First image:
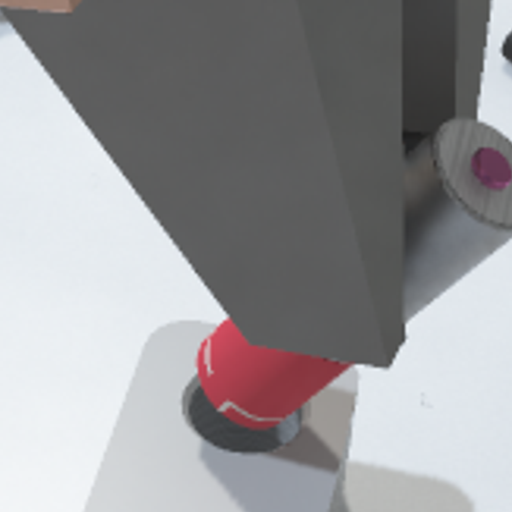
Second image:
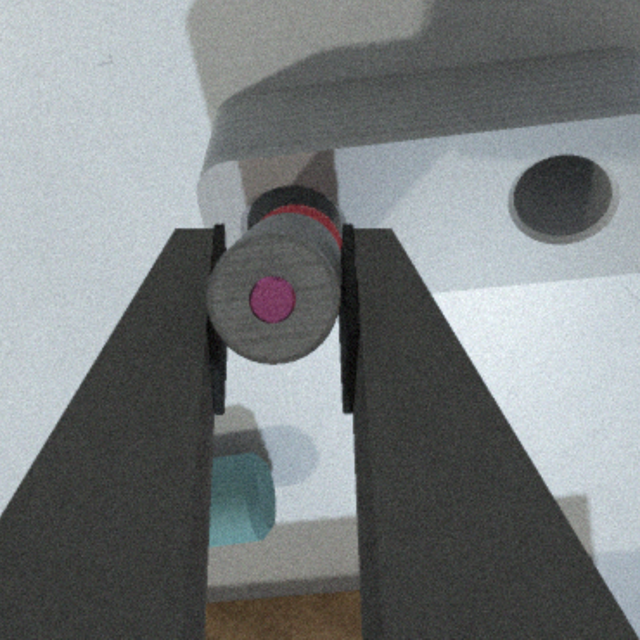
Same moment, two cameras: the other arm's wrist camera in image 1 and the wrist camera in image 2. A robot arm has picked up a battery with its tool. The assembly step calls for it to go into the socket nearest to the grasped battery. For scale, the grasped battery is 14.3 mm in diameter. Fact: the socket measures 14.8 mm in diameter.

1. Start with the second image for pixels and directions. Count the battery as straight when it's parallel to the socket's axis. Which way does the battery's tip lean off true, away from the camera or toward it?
Away
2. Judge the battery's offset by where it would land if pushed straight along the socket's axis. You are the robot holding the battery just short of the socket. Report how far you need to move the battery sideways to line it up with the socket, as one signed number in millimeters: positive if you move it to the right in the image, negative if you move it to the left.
-0.8 mm
